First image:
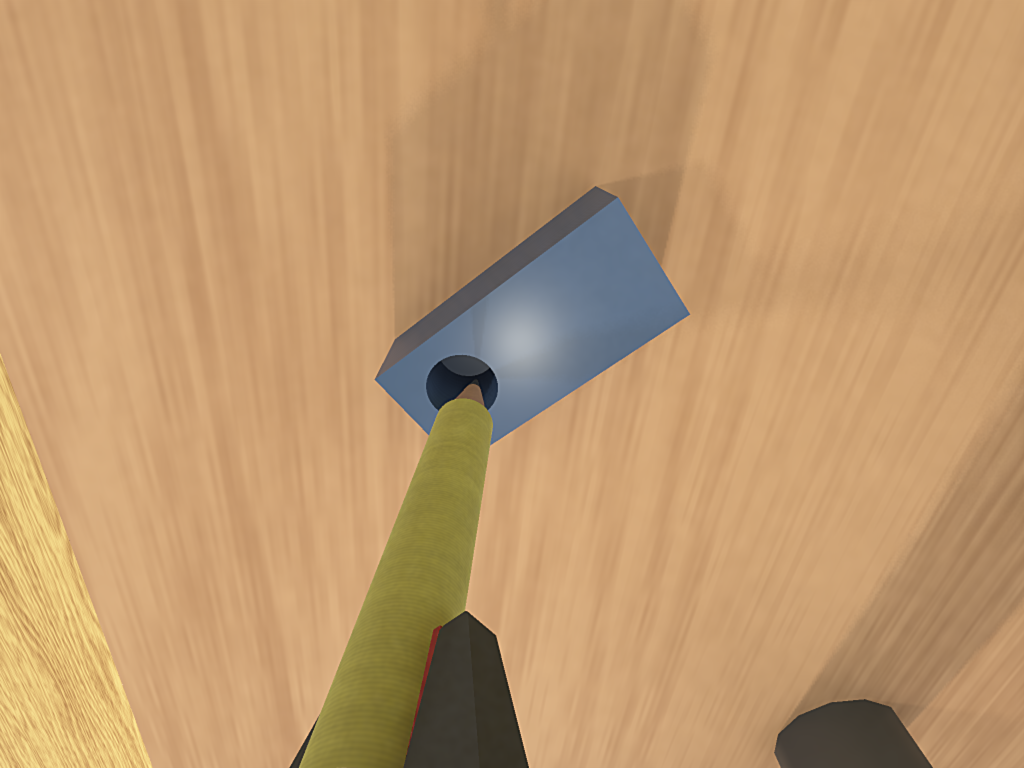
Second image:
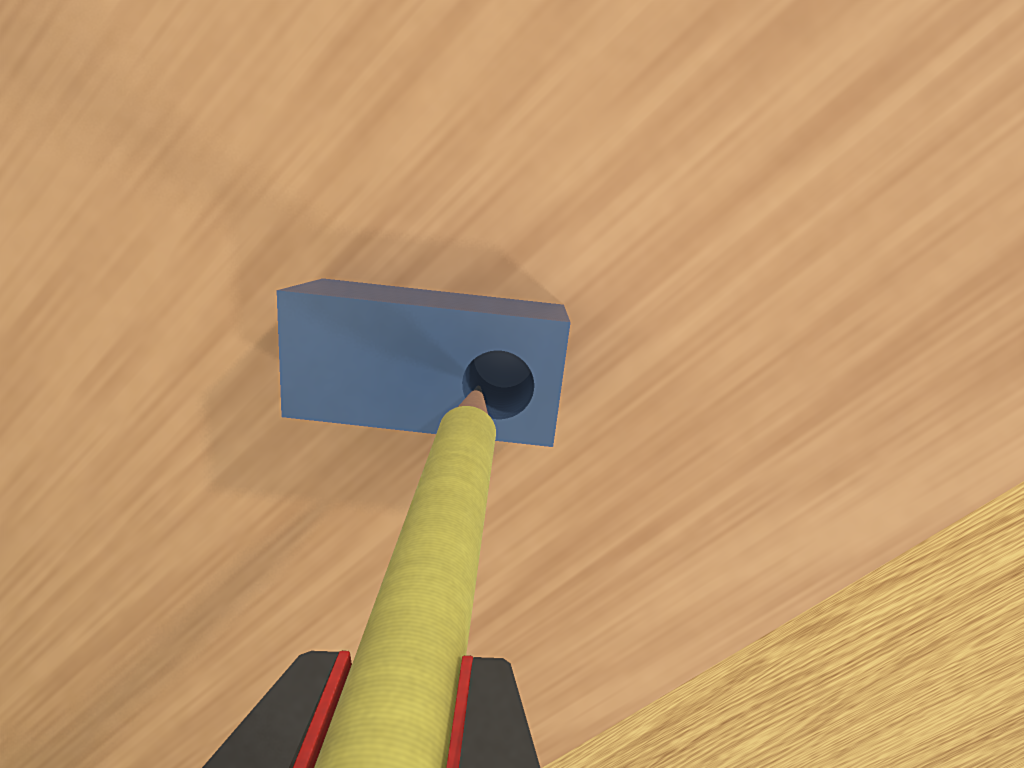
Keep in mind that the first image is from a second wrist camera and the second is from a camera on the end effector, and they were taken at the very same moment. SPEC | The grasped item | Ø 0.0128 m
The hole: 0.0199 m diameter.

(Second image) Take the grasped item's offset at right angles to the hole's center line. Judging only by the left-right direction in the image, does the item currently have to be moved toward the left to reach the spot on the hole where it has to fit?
No
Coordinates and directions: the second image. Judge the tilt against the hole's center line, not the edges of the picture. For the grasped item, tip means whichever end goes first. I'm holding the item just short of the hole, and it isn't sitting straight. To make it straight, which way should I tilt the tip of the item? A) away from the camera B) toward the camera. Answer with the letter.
A
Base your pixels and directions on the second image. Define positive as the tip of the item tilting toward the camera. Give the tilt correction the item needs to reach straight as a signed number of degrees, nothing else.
-5
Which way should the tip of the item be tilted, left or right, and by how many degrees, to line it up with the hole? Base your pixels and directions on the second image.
Right, 2 degrees
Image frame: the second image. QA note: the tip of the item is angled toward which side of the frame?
Left
